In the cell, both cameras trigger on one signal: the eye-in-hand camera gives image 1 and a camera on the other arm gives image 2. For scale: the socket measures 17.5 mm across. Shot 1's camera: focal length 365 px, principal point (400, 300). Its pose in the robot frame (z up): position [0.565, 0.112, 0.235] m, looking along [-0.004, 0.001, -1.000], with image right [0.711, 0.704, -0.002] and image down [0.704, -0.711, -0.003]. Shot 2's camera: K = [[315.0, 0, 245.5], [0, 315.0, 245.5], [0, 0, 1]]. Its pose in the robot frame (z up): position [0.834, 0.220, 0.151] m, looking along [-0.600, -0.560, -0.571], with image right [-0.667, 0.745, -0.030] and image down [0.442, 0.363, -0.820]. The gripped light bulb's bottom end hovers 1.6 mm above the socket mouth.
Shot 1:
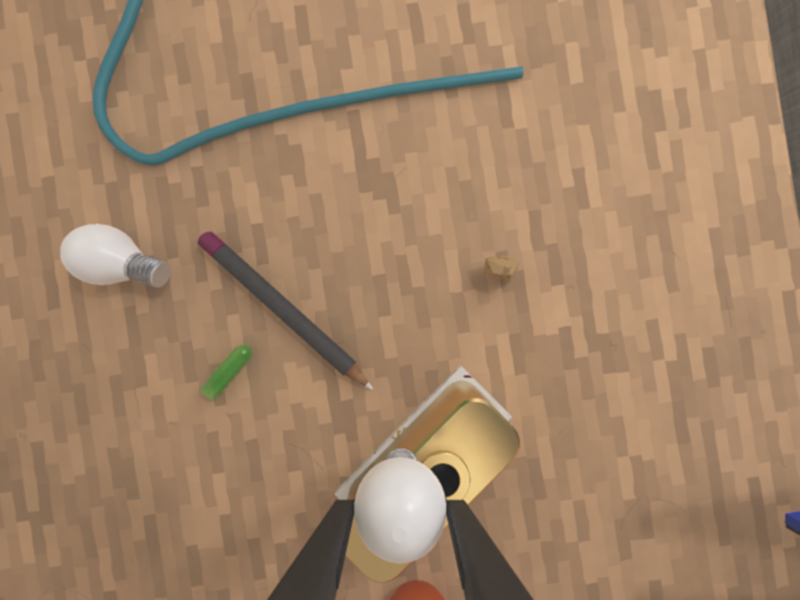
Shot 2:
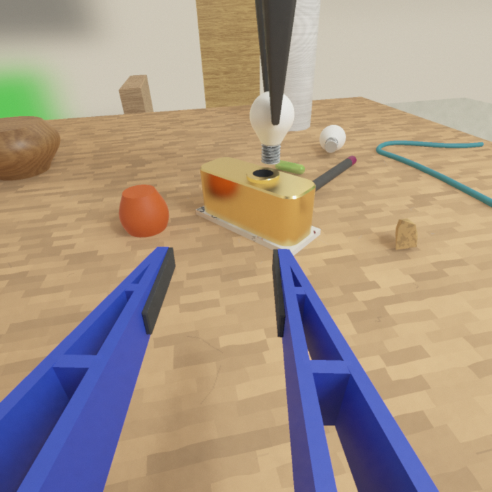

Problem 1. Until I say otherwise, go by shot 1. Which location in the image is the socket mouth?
(443, 480)

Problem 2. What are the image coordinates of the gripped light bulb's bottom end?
(401, 464)

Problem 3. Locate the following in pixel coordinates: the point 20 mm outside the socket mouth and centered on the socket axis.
(448, 502)

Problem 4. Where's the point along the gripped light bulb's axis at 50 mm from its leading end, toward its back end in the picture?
(399, 525)

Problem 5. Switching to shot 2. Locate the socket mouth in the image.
(263, 173)

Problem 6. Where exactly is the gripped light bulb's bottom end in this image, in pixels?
(270, 161)

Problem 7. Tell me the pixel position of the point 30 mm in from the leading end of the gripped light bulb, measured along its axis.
(271, 126)

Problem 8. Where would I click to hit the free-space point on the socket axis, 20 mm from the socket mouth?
(263, 148)

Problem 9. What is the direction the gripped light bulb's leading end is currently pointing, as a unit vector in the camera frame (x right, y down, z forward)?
[0.02, 0.83, 0.56]

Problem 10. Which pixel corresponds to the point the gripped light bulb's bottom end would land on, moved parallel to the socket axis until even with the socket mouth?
(270, 163)

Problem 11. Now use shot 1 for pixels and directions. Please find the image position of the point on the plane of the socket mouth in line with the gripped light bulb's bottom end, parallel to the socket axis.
(401, 463)

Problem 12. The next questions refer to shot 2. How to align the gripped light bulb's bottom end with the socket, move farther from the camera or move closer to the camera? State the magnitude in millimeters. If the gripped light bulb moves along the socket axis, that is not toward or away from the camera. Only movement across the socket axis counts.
Closer, 21.9 mm

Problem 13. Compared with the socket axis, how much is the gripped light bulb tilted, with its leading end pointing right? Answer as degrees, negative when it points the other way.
-1
